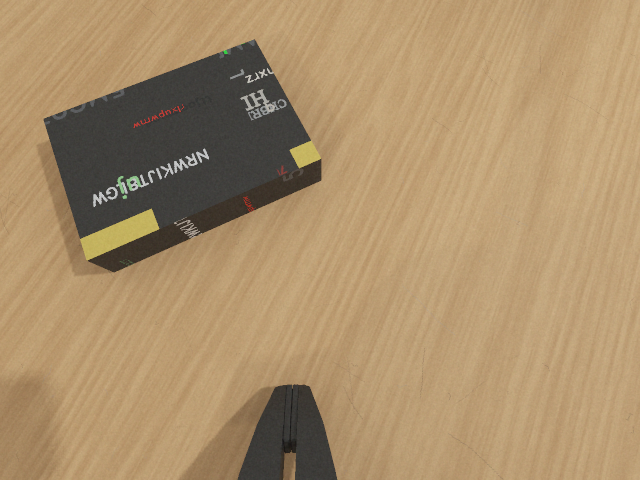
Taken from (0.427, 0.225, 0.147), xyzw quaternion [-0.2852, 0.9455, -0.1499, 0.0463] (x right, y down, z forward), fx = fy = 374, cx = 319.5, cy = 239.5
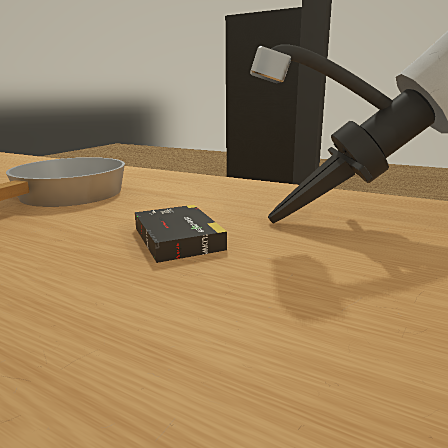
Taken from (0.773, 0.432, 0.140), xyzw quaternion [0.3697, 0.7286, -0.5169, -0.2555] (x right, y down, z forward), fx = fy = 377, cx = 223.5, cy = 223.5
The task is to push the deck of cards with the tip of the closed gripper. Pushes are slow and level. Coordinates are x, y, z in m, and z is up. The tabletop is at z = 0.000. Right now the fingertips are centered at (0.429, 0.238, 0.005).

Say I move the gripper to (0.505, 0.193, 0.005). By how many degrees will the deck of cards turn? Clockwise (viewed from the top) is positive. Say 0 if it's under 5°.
0
